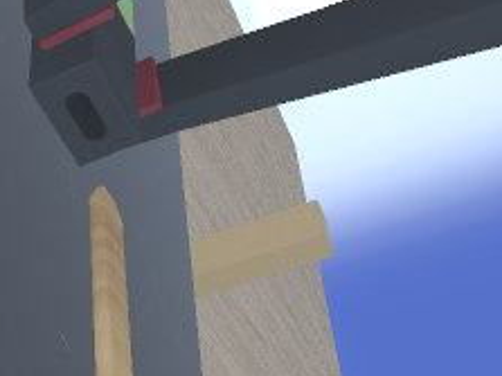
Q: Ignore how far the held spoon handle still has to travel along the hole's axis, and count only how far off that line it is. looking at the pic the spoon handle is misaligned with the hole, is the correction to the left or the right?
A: to the left
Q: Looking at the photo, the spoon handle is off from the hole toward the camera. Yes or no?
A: No
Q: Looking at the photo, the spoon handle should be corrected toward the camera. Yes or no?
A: Yes
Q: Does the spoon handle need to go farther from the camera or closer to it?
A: Closer to the camera, by 17.8 mm.
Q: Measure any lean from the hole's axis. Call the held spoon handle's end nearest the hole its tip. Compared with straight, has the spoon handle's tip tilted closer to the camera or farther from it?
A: Closer to the camera.
